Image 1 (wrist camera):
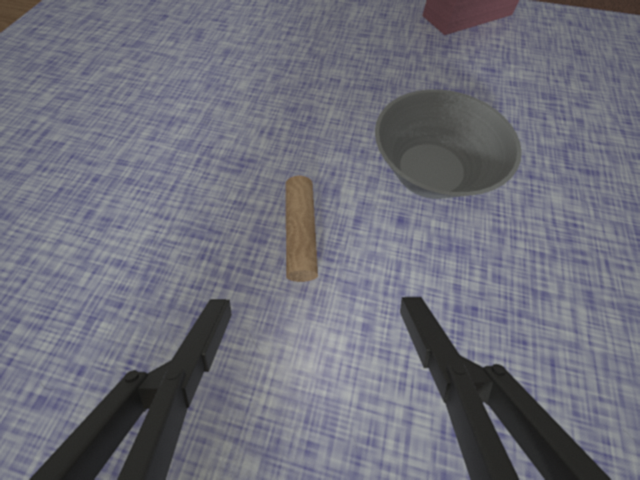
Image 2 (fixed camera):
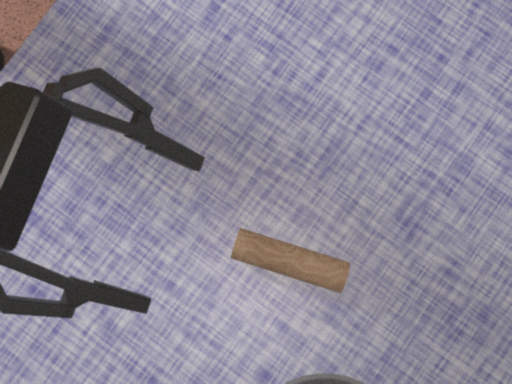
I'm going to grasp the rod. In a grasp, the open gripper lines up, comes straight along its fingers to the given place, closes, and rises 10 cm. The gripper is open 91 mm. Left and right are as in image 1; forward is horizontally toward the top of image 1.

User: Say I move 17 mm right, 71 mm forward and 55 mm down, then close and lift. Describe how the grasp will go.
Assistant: It's held firmly, and lifts cleanly.

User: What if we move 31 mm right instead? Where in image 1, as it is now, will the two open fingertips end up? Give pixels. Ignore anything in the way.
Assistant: (289, 307) and (458, 304)

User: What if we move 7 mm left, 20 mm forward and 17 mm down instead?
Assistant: (230, 282) and (378, 280)
